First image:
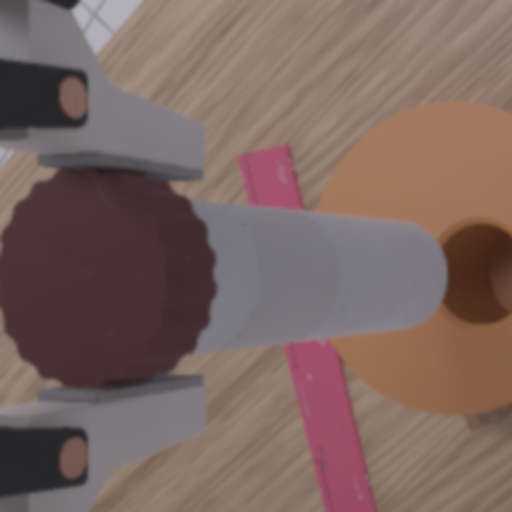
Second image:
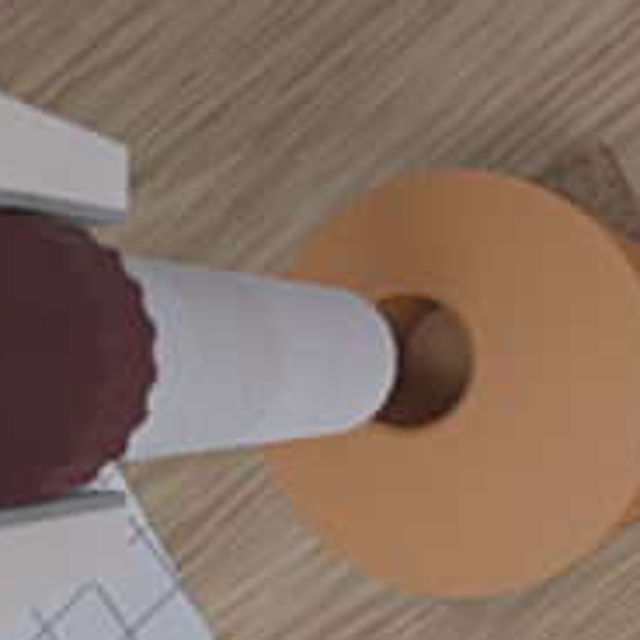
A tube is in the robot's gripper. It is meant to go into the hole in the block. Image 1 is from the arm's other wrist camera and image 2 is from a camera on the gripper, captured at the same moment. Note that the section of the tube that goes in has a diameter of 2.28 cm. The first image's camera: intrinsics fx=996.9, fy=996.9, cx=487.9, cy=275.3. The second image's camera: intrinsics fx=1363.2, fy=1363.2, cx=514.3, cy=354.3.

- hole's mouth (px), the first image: [478, 274]
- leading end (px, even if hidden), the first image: [399, 275]
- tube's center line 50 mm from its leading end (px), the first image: [262, 276]
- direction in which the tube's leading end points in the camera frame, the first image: [0.37, -0.01, 0.93]
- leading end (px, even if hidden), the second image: [328, 360]
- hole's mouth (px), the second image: [403, 361]
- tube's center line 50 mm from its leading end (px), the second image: [177, 359]
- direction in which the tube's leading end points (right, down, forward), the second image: [0.24, 0.01, 0.97]
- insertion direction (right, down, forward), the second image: [0.24, 0.01, 0.97]
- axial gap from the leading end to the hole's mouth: 41 mm
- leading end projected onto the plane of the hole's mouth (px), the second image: [409, 361]
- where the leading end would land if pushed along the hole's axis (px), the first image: [473, 274]
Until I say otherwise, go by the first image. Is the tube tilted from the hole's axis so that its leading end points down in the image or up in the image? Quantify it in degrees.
0°
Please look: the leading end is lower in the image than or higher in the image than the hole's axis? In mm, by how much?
0 mm
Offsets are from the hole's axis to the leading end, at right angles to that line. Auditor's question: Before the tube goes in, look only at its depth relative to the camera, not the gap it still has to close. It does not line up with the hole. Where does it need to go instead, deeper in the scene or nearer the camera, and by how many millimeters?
Nearer the camera, 1 mm
